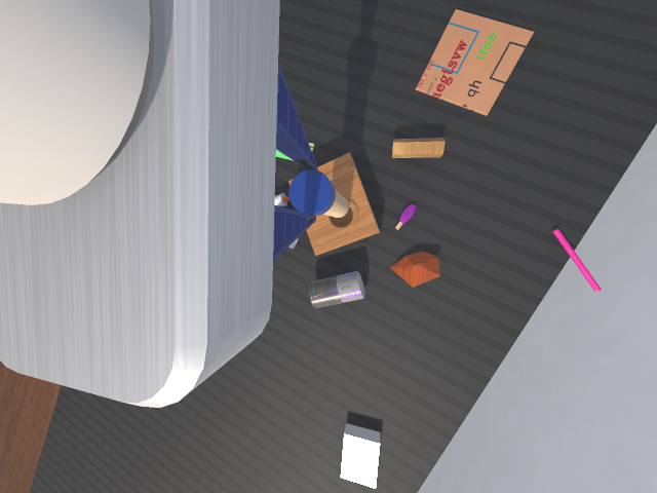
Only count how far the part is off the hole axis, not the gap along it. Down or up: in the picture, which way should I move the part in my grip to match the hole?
down
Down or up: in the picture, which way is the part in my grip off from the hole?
up
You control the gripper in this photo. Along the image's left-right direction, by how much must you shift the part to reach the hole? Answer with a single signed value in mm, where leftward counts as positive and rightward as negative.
-2.1 mm
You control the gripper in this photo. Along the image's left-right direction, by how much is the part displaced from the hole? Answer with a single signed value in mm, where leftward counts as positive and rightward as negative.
+2.1 mm
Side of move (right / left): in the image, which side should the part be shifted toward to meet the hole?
Right
